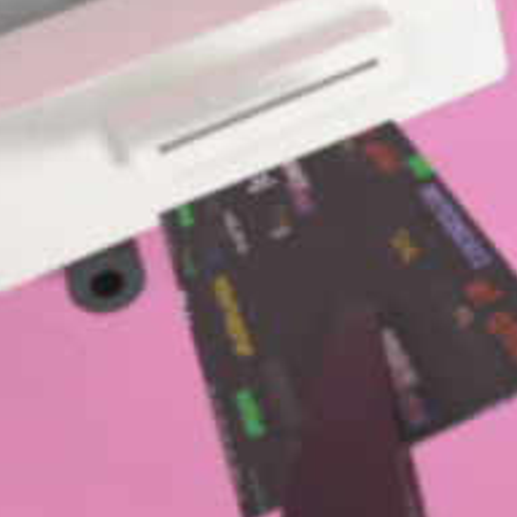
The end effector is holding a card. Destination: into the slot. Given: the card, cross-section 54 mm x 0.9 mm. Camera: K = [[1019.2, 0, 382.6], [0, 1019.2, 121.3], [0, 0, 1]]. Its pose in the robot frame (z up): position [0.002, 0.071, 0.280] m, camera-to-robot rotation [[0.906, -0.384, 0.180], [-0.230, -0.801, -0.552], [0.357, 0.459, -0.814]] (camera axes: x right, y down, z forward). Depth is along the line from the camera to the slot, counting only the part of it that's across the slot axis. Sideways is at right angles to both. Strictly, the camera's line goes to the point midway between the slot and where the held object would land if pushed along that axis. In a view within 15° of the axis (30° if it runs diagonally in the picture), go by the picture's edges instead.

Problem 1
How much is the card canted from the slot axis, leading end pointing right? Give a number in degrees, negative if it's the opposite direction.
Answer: +1
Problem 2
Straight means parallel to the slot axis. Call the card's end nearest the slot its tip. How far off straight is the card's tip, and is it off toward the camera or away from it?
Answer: 3°, away from the camera
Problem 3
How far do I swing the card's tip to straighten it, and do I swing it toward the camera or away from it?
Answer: 3°, toward the camera
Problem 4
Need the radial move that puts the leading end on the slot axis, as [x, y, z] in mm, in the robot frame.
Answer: [5.5, 0.0, 0.0]
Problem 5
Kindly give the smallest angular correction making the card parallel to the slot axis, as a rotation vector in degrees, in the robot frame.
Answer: [3, 1, 0]
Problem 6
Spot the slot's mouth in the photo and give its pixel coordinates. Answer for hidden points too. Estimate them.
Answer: (270, 105)
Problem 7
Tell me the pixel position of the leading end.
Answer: (277, 165)
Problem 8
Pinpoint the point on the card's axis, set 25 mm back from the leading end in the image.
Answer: (308, 224)
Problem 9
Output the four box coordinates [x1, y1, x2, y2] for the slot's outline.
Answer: [156, 56, 379, 155]
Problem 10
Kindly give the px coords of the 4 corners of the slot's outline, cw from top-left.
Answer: (156, 147), (377, 56), (379, 65), (160, 155)
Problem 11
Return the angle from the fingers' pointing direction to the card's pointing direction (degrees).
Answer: 17
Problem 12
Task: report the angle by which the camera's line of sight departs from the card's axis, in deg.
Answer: 31
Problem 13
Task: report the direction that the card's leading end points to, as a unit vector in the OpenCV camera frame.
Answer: [-0.33, -0.42, 0.85]
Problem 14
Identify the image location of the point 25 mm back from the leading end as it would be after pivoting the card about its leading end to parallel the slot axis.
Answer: (312, 229)
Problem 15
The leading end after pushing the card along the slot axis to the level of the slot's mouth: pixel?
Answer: (249, 114)
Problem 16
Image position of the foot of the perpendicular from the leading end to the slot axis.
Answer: (301, 155)
